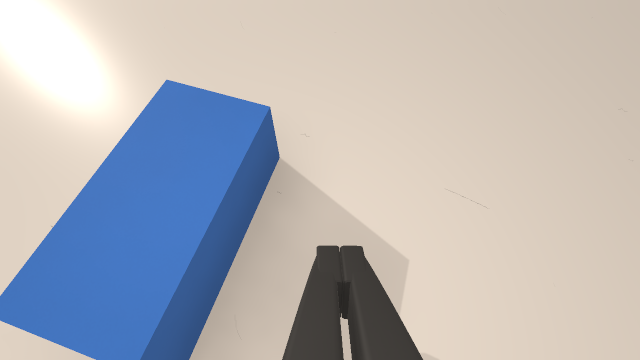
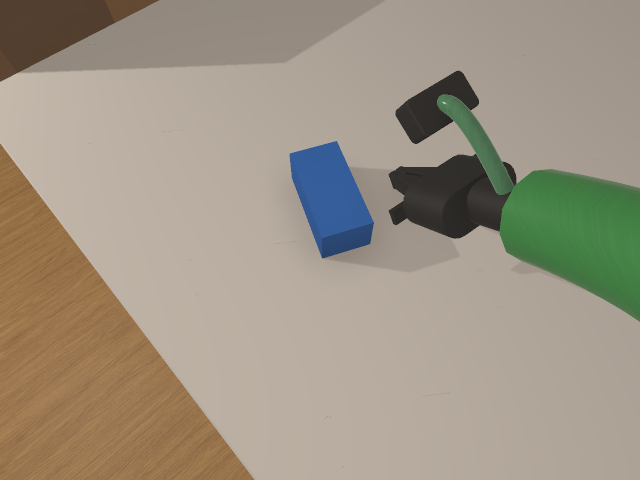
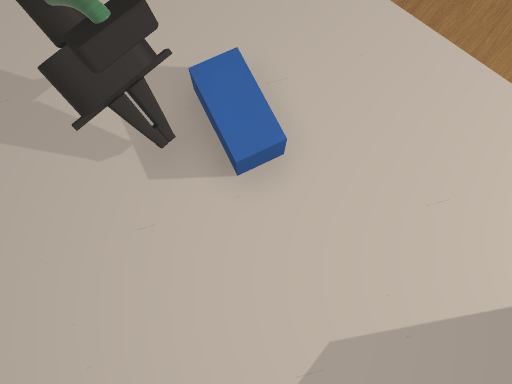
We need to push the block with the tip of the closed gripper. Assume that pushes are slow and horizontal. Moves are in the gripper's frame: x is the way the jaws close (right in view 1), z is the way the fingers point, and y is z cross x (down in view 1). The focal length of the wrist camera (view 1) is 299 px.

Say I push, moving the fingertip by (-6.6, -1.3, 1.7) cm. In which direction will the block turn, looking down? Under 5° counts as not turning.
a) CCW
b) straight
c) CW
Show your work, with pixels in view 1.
The push goes from (338, 263) to (189, 214).
In view 1, it goes mostly left.
The center of mass is at (176, 212). Projected to the push's height, it's at (172, 208).
The push's line passes through the center of mass.
Pushing left, through the center of mass, slides it with almost no turn.
Answer: b
